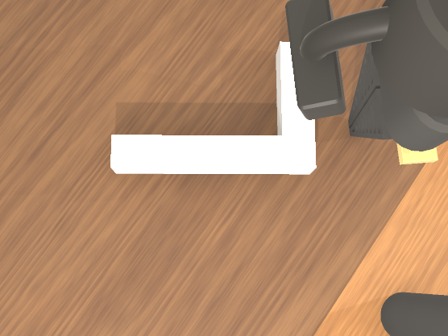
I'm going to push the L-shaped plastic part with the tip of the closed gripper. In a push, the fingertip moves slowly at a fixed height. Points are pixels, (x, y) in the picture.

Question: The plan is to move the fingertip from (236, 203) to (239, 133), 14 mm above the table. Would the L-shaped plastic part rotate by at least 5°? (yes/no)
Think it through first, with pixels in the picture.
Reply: In the picture, it goes mostly up.
The center of mass is at (240, 134).
The push's line passes through the center of mass.
Pushing up, through the center of mass, slides it with almost no turn.
Answer: no
